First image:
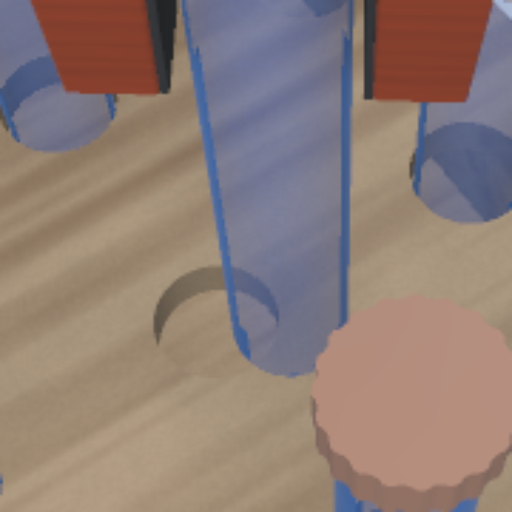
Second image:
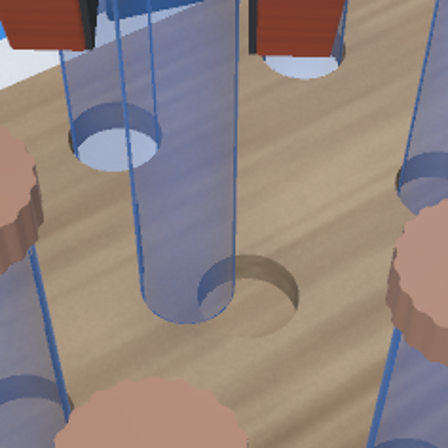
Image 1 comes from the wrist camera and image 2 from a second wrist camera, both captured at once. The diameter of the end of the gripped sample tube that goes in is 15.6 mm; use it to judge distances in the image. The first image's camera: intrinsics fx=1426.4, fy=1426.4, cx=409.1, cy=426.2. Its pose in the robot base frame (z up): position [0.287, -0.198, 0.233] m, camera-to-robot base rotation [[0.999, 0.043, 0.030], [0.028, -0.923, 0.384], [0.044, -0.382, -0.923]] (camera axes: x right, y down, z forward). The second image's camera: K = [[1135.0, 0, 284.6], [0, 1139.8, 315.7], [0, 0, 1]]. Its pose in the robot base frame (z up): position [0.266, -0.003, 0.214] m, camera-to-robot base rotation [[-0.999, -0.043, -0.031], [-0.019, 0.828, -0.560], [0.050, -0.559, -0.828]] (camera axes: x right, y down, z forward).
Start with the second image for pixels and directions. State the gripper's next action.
Shift the gripped sample tube 10.0 mm right and 1.0 mm to the near side. Then guide it straight in.
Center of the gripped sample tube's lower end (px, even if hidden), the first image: (290,326)
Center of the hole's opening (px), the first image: (216,320)
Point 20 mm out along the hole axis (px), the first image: (203,247)
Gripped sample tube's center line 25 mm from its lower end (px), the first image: (284,236)
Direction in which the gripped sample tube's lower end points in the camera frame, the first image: [-0.05, 0.36, 0.93]
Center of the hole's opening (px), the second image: (248,295)
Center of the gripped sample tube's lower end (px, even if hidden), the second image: (188,289)
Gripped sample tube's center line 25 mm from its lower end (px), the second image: (183,188)
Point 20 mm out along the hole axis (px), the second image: (251,219)
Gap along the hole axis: 0.3 mm
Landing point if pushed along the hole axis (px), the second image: (188,290)
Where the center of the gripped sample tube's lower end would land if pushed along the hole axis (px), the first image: (290,327)
